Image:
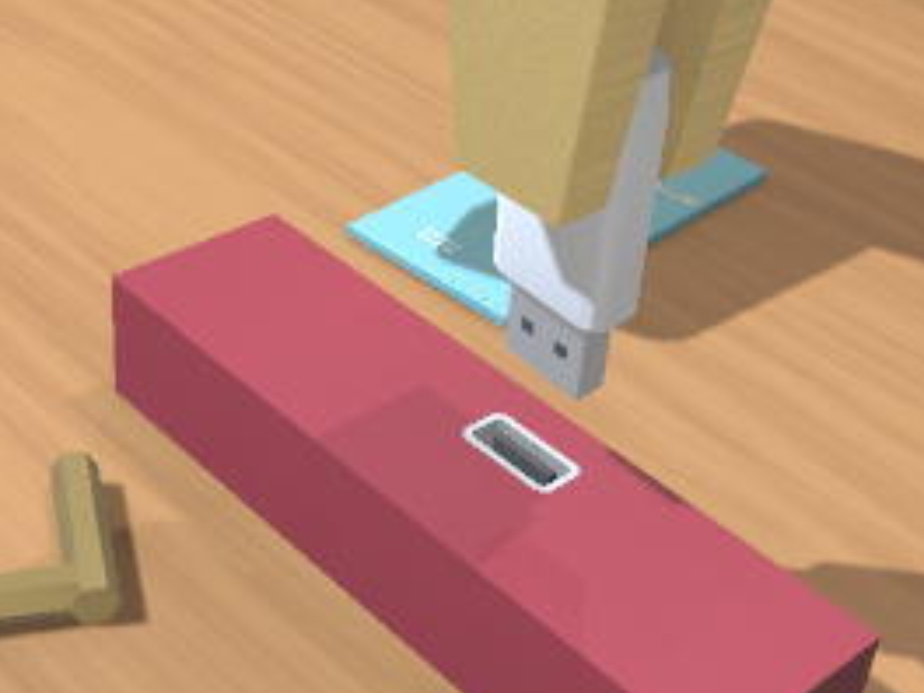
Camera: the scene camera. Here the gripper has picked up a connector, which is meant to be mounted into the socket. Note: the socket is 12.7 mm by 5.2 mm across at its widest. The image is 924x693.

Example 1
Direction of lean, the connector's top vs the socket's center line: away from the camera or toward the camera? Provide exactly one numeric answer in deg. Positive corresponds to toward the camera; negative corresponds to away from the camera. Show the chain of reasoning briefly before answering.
Lower end at (553, 366)
20 mm back along its center line: (570, 231)
If it were straight, that would be at (574, 219)
The difference has a component of 10.7 px toward the camera
At about 4.78 px/mm, that's 10.7 / 4.78 = 2.2 mm
Its top leans asin(2.2 / 20) = 6° that way, so its lower end points away from the camera
Final answer: 6
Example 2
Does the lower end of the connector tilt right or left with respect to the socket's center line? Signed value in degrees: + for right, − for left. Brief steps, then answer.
Lower end at (553, 366)
20 mm back along its center line: (570, 231)
If it were straight, that would be at (574, 219)
The difference has a component of 2.6 px left
At about 9.24 px/mm, that's 2.6 / 9.24 = 0.3 mm
Its top leans asin(0.3 / 20) = 1° that way, so its lower end points right
Final answer: 1
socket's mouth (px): (520, 451)
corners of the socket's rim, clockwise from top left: (469, 433), (499, 417), (573, 470), (542, 487)
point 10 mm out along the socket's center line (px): (529, 386)
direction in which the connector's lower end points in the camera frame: [-0.04, 0.76, 0.65]
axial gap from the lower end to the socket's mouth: 14.8 mm
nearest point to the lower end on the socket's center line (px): (533, 354)
